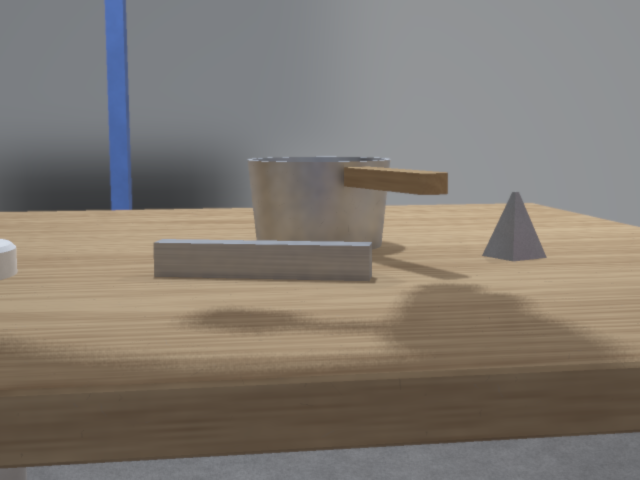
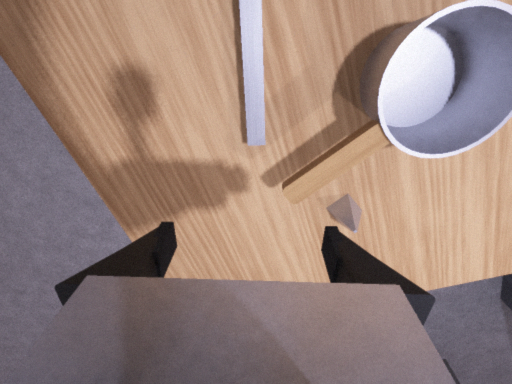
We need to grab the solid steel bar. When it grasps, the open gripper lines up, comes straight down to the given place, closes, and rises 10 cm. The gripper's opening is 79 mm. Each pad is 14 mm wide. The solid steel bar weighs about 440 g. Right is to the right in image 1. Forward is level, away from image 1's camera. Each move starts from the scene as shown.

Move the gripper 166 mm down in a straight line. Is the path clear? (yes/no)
no

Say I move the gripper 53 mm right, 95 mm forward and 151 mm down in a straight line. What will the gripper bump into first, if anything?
The pan

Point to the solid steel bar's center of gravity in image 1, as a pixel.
(262, 259)
